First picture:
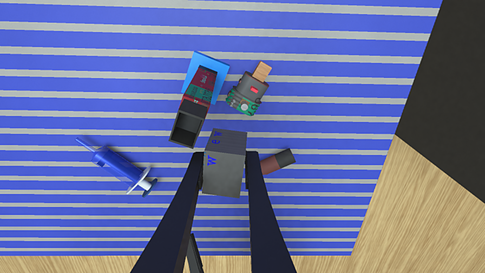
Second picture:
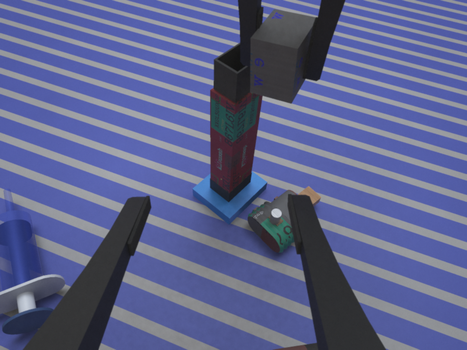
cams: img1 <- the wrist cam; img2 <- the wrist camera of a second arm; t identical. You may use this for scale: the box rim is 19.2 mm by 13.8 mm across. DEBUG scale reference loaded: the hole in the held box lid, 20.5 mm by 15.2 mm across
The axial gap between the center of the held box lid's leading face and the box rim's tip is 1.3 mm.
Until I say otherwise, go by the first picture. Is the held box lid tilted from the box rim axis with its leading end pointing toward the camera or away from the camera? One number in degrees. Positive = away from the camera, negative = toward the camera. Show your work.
Leading end at (228, 149)
20 mm back along its center line: (223, 169)
If it were straight, that would be at (227, 171)
The difference has a component of 0.7 px toward the camera
At about 1.78 px/mm, that's 0.7 / 1.78 = 0.4 mm
Its rear end leans asin(0.4 / 20) = 1° that way, so its leading end points away from the camera
Answer: +1
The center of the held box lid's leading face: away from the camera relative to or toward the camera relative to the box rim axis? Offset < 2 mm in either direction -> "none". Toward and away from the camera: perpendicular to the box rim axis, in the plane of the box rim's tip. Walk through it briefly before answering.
The first picture: leading end at (228, 149), box rim at (186, 130)
The second picture: leading end at (280, 82), box rim at (239, 56)
Let g be the gap along the axis, d the offset away from the first picture's camera, and s the offset to the right in the first picture
s ≈ 23.7 mm
In the first picture it looks 2.0 mm out along the axis: 0.47 g + 0.87 d - 0.17 s = 2.0
In the second picture it looks -9.0 mm out along the axis: 0.8 g - 0.53 d - 0.28 s = -9.0
Solving: g = 1.2 mm, d = 6.3 mm
Answer: Away
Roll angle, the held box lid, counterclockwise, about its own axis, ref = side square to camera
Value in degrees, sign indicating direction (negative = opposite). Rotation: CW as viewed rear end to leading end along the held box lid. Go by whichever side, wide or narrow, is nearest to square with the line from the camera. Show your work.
Across its leading end, its midline runs from (211, 147) to (244, 151)
Square to the camera, that would run from (212, 145) to (244, 152)
So it's rolled about 5° counterclockwise
Answer: +5
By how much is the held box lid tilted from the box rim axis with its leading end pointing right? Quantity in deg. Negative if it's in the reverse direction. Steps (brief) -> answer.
Leading end at (228, 149)
20 mm back along its center line: (223, 169)
If it were straight, that would be at (227, 171)
The difference has a component of 4.2 px left
At about 2.13 px/mm, that's 4.2 / 2.13 = 2.0 mm
Its rear end leans asin(2.0 / 20) = 6° that way, so its leading end points right
Answer: +6
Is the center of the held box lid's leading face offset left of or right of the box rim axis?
Right
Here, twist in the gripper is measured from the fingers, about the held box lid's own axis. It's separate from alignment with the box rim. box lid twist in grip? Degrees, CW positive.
+7°
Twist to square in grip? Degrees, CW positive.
-7°
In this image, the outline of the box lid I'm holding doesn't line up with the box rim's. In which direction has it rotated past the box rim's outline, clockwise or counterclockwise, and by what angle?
Counterclockwise, 16°.
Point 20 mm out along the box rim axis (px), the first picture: (178, 149)
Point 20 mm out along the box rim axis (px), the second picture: (242, 15)
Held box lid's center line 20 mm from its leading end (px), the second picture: (284, 39)
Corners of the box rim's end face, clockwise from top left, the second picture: (213, 59), (242, 41), (265, 54), (237, 73)
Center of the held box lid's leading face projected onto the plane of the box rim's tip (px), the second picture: (280, 84)
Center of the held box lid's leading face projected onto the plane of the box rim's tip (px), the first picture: (228, 148)
